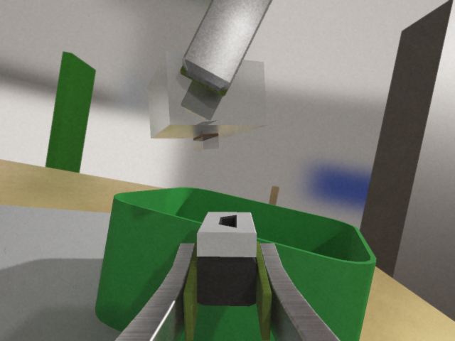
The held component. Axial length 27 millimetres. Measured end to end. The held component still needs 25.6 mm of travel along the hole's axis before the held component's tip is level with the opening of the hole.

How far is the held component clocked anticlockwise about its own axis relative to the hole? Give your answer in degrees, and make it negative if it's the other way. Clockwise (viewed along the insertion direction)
25
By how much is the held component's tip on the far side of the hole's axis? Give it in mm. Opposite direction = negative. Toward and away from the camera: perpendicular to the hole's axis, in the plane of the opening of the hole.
1
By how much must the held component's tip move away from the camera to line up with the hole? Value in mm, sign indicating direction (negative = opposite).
-1
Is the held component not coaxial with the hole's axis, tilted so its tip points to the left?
No
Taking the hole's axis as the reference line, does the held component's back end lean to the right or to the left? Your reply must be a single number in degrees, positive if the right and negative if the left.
-3
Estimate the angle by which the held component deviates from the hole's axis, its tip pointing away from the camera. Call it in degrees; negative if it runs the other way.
-2
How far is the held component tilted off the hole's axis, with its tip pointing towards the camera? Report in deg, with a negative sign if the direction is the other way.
2
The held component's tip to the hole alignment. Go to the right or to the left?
Right
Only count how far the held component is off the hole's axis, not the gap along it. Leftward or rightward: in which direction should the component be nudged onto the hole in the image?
Rightward
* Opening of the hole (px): (228, 220)
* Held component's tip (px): (204, 150)
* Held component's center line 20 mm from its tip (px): (201, 95)
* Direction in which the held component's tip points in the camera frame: [0.05, 1.00, 0.01]
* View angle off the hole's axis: 78 deg
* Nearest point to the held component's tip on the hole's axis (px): (228, 150)
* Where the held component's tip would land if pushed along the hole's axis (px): (204, 220)
